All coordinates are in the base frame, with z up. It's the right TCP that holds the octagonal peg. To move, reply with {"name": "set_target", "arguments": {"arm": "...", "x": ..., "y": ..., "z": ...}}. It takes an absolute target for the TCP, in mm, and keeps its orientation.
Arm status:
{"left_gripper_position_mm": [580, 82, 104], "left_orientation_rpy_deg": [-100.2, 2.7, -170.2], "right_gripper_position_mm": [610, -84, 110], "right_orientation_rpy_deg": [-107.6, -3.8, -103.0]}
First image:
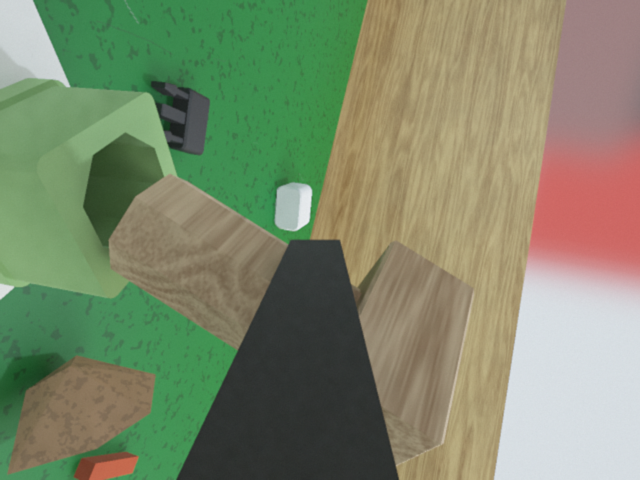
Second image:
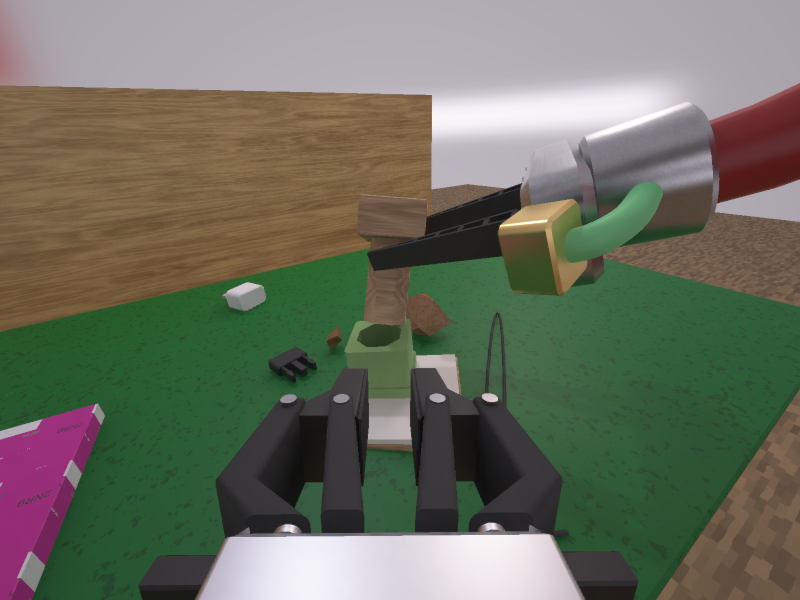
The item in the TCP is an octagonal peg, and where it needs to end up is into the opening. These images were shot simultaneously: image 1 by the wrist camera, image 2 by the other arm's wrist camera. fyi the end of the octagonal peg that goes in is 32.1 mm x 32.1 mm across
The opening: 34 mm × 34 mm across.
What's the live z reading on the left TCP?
104
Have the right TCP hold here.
{"name": "set_target", "arguments": {"arm": "right", "x": 610, "y": -84, "z": 110}}
